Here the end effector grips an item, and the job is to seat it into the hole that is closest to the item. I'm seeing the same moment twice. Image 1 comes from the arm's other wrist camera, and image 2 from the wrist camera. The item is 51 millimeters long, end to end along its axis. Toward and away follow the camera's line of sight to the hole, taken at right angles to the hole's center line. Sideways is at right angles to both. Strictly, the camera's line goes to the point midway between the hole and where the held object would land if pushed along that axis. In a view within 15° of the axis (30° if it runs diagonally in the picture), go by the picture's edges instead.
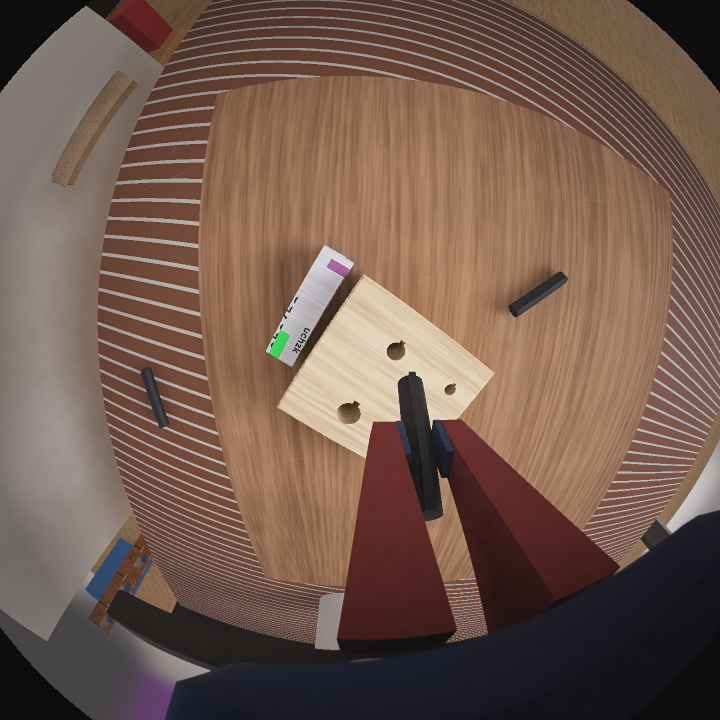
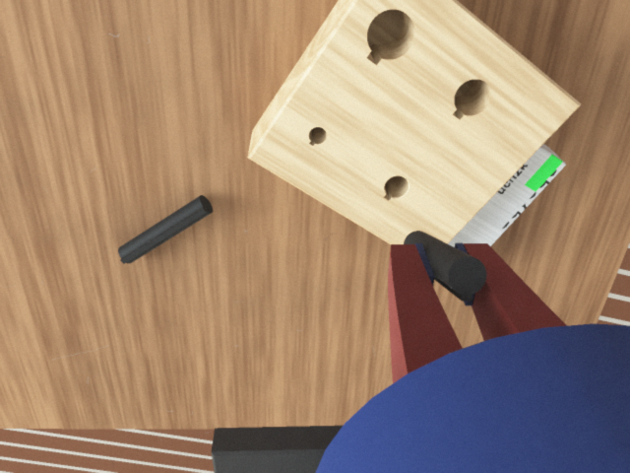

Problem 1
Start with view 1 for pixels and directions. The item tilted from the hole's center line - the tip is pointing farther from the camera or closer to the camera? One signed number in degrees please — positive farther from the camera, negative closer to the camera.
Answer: -21
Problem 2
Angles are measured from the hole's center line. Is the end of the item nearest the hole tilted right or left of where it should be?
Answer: right
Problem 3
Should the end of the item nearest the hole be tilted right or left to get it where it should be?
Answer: left
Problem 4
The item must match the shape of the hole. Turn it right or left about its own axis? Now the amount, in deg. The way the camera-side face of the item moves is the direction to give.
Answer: right, 35 deg
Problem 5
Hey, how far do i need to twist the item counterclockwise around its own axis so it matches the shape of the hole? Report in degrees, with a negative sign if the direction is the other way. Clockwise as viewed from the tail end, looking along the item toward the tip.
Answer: -35
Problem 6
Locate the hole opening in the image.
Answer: [395, 351]
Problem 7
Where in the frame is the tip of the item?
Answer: [410, 383]
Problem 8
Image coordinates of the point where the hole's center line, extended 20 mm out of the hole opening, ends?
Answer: [401, 363]
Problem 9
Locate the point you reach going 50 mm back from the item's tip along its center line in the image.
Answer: [425, 515]
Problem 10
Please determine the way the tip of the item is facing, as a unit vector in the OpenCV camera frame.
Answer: [0.02, -0.66, 0.75]
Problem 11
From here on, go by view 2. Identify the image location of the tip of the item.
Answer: [417, 244]
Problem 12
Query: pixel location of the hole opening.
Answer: [396, 187]
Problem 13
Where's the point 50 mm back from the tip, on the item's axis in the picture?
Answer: [466, 275]
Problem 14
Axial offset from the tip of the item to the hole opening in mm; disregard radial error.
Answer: 43.9 mm
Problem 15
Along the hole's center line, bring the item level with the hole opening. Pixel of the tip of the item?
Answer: [396, 187]
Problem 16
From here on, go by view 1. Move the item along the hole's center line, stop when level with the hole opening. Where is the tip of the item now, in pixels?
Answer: [395, 351]
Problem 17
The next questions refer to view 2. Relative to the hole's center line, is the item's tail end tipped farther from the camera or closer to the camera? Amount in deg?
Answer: closer, 21 deg
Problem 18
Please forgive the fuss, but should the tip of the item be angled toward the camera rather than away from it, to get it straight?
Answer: Yes
